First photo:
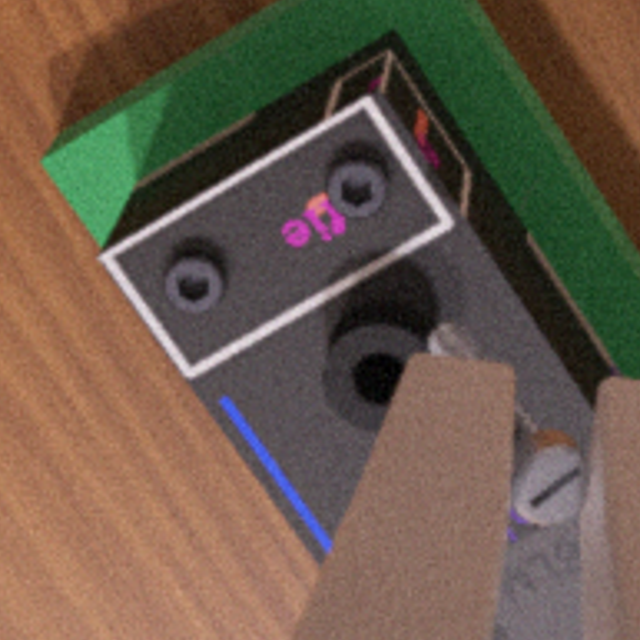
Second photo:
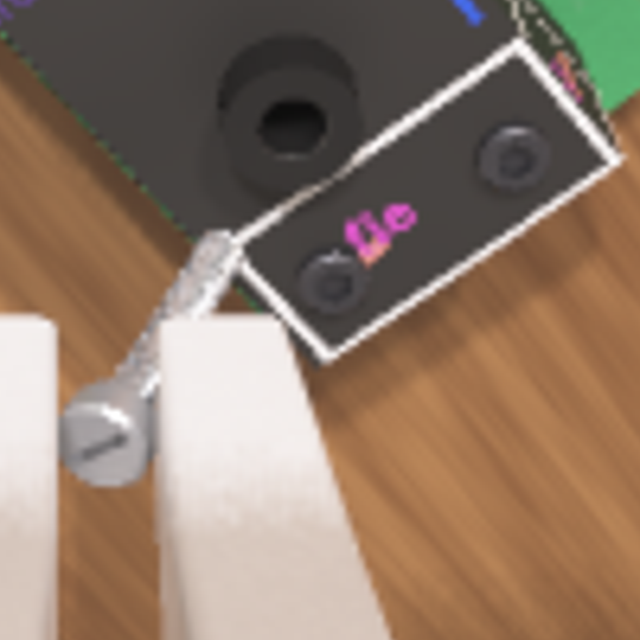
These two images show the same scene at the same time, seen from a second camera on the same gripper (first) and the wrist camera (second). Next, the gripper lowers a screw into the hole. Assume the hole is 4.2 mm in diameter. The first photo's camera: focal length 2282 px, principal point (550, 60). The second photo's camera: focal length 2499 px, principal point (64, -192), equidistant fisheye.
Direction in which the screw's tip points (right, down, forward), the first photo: [-0.35, -0.31, 0.88]
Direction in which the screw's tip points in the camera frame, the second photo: [0.35, -0.34, 0.87]
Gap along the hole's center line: 4.7 mm
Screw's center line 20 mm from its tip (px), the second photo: (115, 422)
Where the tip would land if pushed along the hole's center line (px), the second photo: (218, 212)
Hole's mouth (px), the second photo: (293, 129)
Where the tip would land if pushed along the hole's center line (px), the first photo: (449, 314)

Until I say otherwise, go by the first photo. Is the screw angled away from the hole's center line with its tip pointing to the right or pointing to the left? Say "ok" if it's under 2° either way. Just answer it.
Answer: Left
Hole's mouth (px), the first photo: (380, 379)
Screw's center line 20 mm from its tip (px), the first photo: (540, 467)

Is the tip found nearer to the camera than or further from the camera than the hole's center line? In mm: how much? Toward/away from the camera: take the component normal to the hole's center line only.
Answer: Nearer, 6.1 mm

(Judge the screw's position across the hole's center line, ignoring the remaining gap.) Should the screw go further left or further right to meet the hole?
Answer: left

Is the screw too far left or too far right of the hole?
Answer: right
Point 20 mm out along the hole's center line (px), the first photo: (359, 504)
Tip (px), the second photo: (222, 249)
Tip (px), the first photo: (446, 339)
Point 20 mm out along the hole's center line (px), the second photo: (322, 297)

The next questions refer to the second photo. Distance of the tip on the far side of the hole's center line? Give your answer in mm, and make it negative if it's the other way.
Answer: 5.2

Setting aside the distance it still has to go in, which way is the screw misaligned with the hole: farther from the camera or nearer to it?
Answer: Farther
